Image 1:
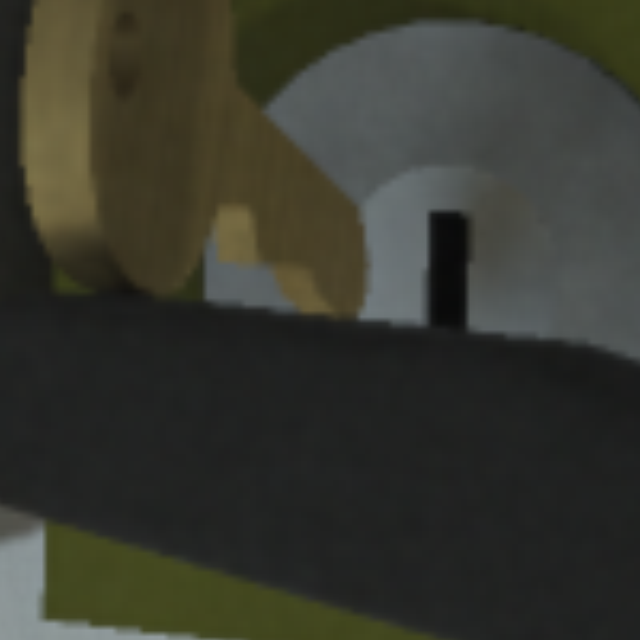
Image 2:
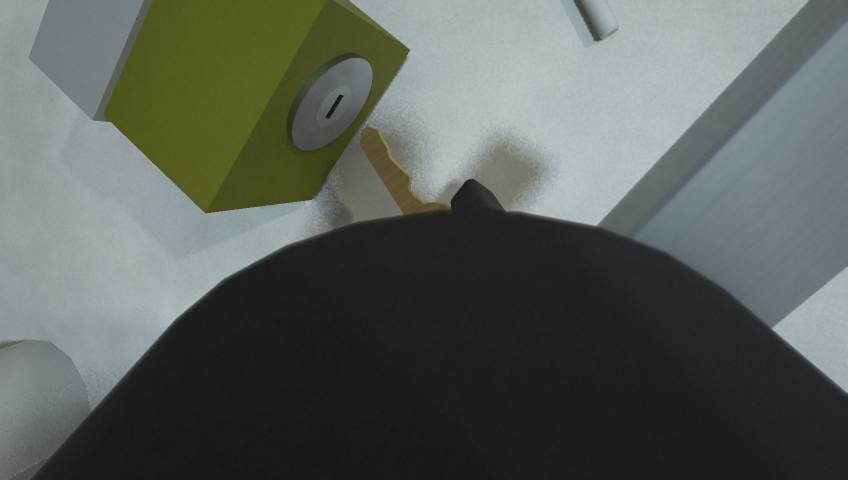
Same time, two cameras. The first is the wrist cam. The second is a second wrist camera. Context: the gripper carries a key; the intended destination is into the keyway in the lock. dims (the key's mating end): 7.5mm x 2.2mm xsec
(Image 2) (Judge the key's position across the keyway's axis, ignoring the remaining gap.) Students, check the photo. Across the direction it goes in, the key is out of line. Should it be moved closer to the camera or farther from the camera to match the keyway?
Closer
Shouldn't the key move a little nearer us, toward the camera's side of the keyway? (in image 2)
Yes
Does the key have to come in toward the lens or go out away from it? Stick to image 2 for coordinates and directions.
in
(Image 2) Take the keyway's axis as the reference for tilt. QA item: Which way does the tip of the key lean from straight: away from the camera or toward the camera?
The tip leans 4.5° toward the camera.
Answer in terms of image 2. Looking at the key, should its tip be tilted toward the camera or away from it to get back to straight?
away
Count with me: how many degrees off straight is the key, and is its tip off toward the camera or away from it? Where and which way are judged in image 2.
4.5 degrees, toward the camera.
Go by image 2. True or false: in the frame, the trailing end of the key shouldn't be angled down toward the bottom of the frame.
True
